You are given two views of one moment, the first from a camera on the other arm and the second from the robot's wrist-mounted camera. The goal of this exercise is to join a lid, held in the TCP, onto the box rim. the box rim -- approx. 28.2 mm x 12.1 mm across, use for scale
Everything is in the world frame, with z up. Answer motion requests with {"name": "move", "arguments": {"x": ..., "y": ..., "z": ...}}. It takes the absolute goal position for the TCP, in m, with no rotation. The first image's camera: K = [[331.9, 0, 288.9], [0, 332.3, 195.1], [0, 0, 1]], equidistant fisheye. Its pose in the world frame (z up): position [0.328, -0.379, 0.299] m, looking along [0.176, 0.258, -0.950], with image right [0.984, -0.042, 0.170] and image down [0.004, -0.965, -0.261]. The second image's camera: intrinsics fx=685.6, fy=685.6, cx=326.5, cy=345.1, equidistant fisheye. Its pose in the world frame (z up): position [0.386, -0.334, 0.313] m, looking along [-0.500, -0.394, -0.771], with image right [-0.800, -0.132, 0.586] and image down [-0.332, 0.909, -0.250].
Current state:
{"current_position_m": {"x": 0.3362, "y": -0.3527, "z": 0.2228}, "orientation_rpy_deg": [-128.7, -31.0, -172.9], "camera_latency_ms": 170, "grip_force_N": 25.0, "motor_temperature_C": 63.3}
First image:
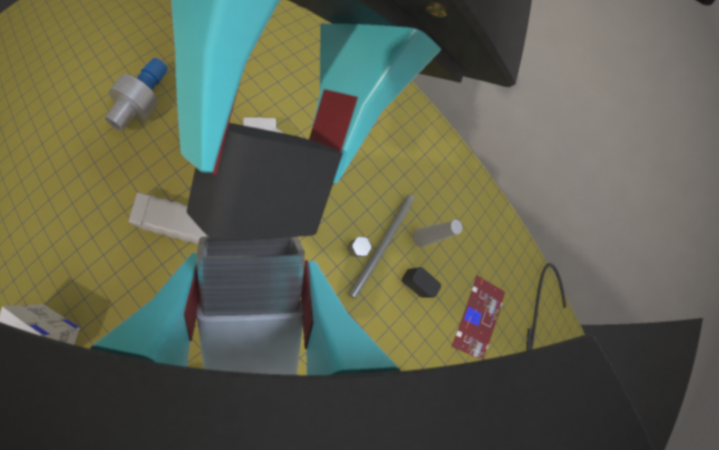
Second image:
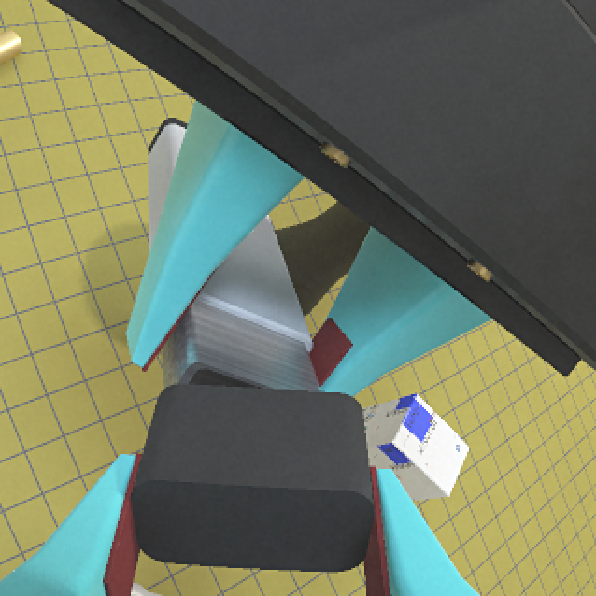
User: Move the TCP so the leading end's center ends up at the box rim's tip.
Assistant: {"name": "move", "arguments": {"x": 0.3354, "y": -0.3577, "z": 0.2160}}
